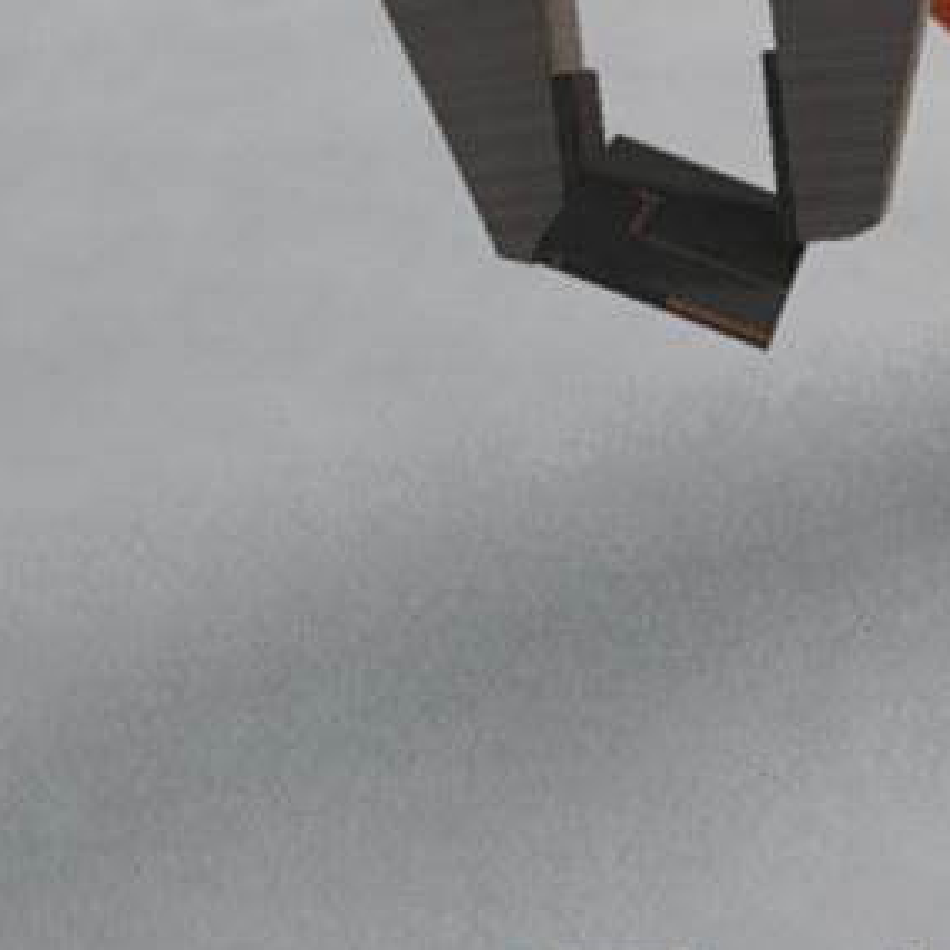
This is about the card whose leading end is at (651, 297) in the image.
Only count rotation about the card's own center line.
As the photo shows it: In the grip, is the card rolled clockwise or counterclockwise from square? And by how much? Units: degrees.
clockwise, 27°

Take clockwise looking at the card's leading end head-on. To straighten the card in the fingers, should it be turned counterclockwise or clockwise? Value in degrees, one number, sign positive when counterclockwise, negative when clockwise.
27

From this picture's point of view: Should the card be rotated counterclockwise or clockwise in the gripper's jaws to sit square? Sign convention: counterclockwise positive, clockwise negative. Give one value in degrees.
27

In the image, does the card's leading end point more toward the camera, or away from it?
toward

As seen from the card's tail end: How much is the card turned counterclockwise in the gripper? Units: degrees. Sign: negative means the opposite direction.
27
